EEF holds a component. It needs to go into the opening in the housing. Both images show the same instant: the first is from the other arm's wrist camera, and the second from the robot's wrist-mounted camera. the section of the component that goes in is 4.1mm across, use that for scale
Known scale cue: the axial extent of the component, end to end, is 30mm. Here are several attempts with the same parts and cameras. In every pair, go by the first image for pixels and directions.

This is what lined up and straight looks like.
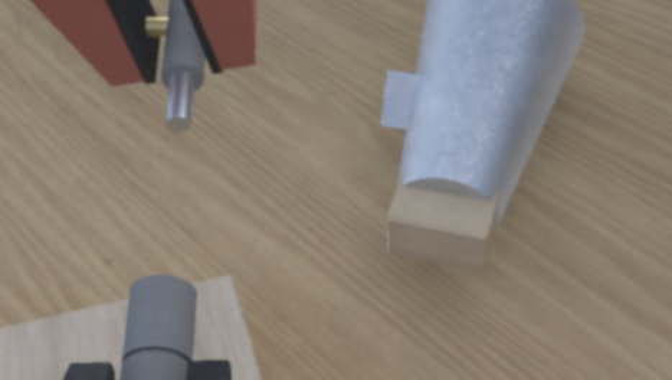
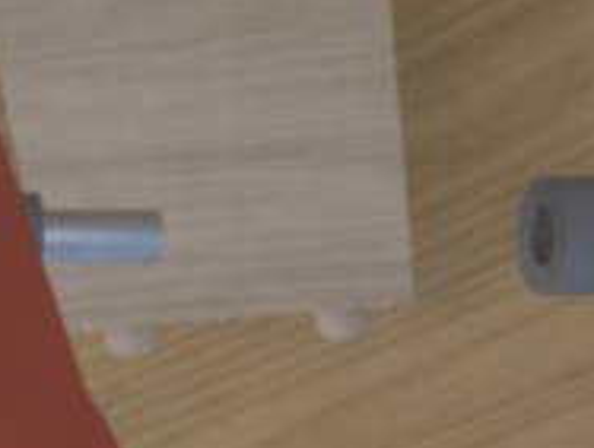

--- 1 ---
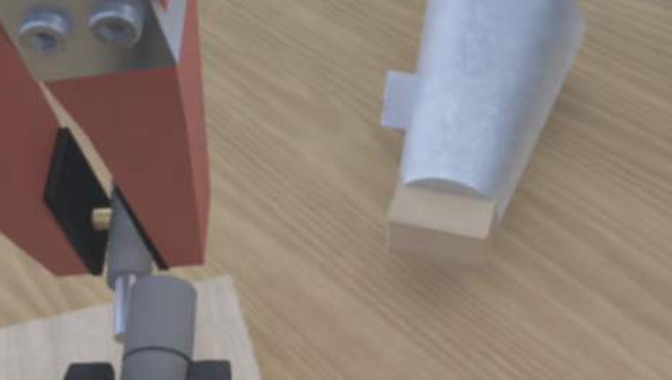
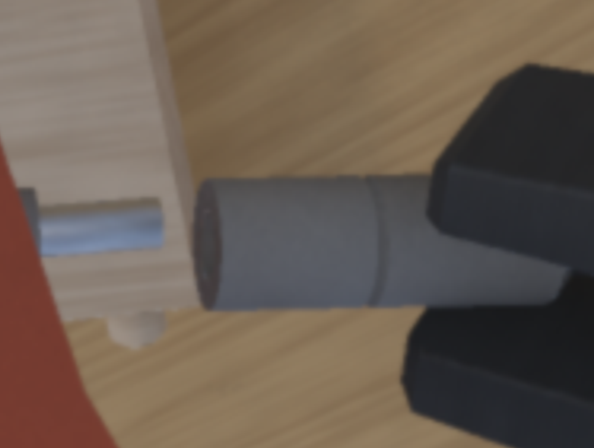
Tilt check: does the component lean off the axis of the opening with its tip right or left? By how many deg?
4° right
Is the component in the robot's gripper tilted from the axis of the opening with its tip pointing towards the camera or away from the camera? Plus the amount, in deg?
1° towards
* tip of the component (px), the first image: [127, 338]
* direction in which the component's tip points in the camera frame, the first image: [0.05, 0.71, -0.70]

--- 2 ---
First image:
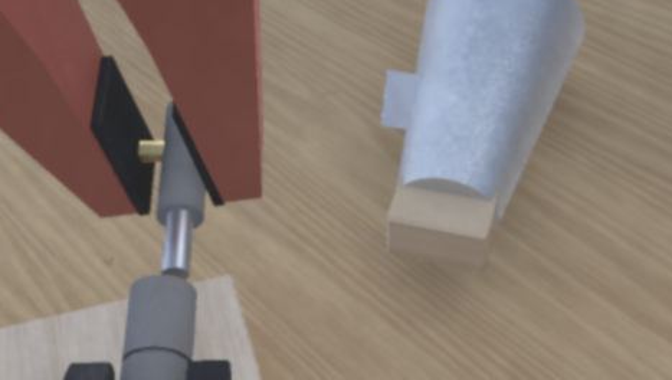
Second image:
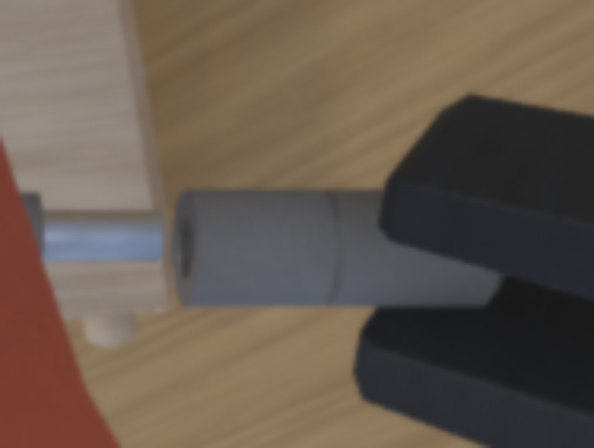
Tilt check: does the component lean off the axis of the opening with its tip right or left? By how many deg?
0°
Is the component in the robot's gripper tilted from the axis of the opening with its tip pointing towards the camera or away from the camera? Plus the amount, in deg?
0°
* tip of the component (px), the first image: [175, 274]
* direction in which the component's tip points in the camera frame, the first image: [-0.02, 0.72, -0.69]
